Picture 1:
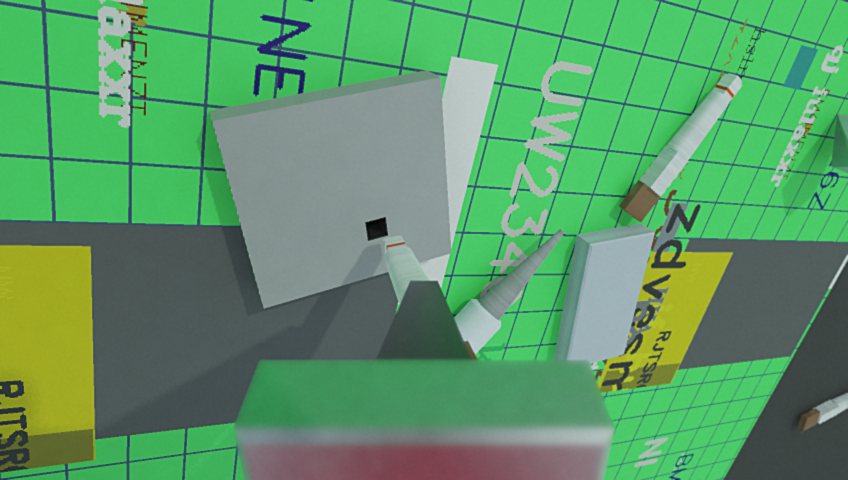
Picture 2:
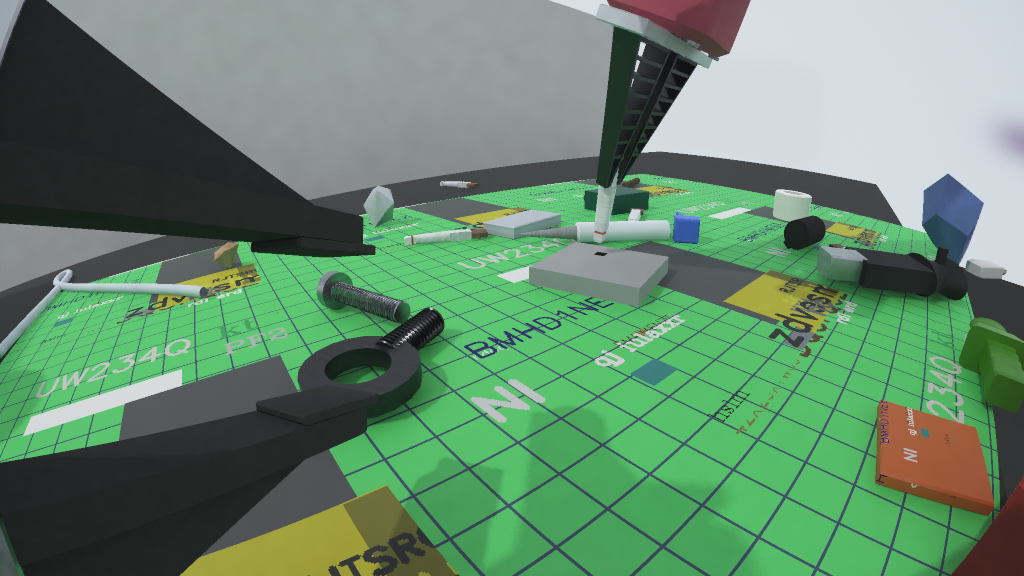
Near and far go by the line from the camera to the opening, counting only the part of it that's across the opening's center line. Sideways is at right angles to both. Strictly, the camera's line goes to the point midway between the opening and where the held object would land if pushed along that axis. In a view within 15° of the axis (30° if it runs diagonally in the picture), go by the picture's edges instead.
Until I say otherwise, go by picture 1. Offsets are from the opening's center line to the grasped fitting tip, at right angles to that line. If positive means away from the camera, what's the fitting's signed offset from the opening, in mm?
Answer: +2.0 mm

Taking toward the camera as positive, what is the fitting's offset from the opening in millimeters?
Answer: -2.0 mm

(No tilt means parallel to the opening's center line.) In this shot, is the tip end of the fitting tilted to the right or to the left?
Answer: It's tilted to the right.

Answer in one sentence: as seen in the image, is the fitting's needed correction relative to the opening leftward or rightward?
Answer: Its needed correction is leftward.
